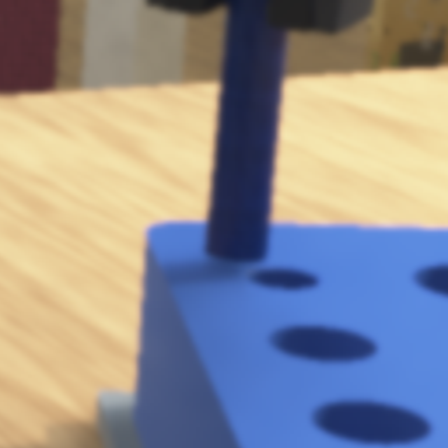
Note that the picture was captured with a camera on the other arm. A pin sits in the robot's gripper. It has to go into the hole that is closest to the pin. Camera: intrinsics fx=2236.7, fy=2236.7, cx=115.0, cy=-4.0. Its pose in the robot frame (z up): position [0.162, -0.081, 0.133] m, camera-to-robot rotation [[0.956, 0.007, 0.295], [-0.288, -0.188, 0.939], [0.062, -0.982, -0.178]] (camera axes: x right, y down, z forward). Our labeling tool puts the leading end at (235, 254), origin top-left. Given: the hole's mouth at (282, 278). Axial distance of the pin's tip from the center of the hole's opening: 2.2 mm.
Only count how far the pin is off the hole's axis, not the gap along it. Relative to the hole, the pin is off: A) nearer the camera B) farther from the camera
B

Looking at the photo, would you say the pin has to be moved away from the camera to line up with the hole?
No
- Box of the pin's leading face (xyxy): [203, 246, 268, 262]

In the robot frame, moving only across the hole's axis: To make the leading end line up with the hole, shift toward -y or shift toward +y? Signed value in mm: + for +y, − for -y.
-5.1
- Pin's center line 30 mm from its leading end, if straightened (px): (250, 56)
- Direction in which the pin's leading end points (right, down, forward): [-0.08, 0.99, 0.12]

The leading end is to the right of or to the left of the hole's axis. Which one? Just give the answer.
Left

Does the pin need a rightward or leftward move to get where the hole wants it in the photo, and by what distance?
Rightward, 7.2 mm
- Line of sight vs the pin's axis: 77 degrees
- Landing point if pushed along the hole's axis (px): (234, 268)

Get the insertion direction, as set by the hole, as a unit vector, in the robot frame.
[0.00, 0.00, -1.00]

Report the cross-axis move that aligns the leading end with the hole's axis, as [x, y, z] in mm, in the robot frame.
[5.7, -5.1, 0.0]
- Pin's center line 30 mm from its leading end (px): (254, 55)

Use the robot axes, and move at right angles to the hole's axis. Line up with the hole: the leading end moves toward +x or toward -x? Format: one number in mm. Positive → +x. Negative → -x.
5.7

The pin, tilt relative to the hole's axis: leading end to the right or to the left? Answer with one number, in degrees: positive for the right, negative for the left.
-1
